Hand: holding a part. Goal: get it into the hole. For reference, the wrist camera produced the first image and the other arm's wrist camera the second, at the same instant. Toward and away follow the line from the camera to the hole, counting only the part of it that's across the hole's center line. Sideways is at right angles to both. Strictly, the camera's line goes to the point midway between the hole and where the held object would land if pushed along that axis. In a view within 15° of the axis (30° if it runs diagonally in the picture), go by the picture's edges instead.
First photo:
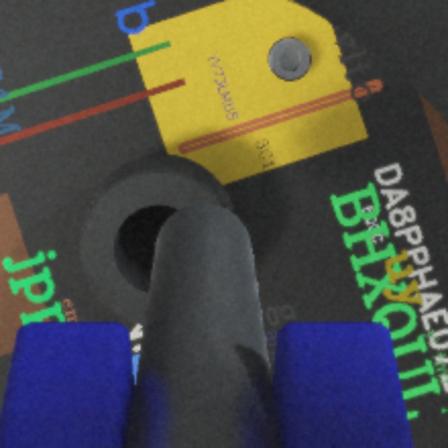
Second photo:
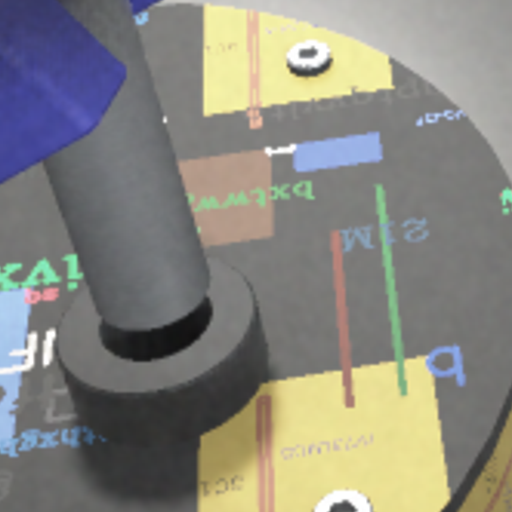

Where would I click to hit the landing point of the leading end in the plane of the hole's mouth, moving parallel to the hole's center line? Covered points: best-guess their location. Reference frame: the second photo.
(175, 364)
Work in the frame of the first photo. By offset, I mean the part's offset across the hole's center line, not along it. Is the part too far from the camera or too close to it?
Too close to the camera, by 4.9 mm.
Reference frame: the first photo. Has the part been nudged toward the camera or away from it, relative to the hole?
Toward it
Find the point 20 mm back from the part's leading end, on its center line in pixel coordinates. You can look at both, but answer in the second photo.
(104, 141)
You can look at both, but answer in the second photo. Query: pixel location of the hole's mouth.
(156, 320)
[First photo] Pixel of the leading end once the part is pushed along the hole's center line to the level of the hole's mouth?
(203, 217)
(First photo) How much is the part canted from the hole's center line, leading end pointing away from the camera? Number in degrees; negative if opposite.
-1.5
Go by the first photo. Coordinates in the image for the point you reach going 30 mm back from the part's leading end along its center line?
(203, 396)
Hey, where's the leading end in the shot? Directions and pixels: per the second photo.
(152, 288)
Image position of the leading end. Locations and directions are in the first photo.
(203, 250)
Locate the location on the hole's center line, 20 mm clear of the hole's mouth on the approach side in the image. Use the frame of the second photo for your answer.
(116, 186)
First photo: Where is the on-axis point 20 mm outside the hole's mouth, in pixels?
(148, 318)
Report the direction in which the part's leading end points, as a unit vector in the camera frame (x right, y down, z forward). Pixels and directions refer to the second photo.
[0.05, 0.79, 0.61]
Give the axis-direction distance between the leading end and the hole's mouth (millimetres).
11.6 mm
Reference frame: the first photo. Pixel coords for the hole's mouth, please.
(158, 249)
